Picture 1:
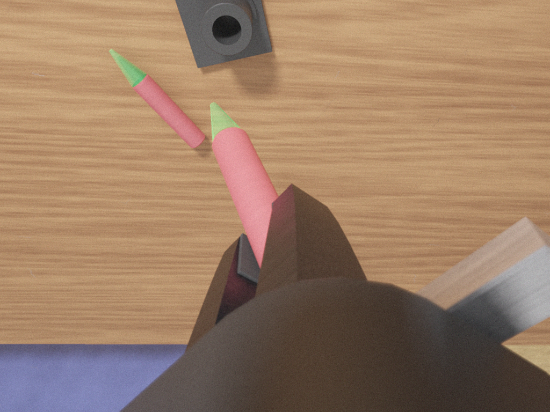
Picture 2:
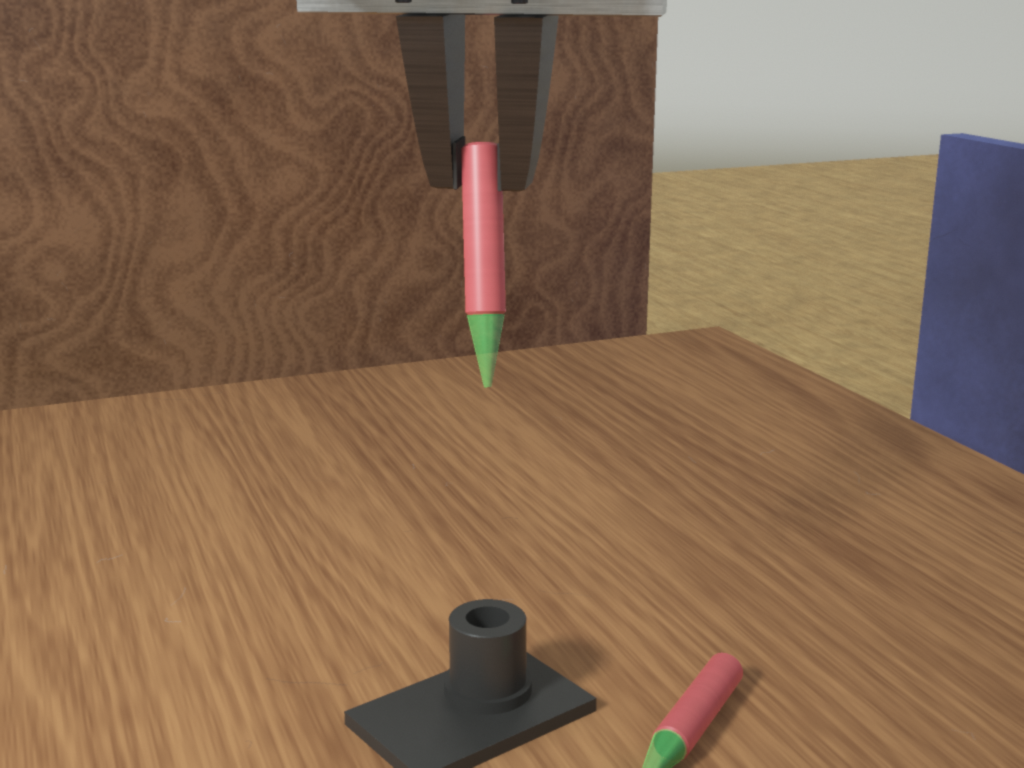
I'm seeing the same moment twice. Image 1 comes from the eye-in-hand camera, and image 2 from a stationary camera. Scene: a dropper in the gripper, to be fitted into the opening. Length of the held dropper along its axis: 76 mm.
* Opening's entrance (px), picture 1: (226, 30)
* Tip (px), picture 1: (213, 105)
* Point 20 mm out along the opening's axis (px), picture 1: (225, 44)
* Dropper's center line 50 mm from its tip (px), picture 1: (254, 196)
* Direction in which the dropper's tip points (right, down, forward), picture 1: [-0.33, -0.68, 0.66]
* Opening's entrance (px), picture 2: (487, 617)
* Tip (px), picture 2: (487, 387)
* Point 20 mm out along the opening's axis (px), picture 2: (487, 563)
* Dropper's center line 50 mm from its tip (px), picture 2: (483, 228)
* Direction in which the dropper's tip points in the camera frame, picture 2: [0.03, 1.00, 0.01]
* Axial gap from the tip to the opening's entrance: 82.1 mm
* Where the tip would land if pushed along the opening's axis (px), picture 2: (488, 619)
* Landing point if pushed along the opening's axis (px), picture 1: (223, 30)
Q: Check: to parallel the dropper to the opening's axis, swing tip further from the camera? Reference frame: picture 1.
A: Yes
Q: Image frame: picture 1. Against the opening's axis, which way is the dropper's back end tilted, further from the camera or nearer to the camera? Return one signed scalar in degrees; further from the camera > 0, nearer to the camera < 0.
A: 3.0
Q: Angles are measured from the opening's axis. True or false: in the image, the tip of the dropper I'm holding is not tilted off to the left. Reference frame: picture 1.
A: False
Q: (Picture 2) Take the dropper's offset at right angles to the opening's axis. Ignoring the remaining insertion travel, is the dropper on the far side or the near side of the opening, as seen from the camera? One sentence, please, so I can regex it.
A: It is on the near side.
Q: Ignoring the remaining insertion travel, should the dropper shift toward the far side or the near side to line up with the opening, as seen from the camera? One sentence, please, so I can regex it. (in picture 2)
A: It should shift toward the far side.
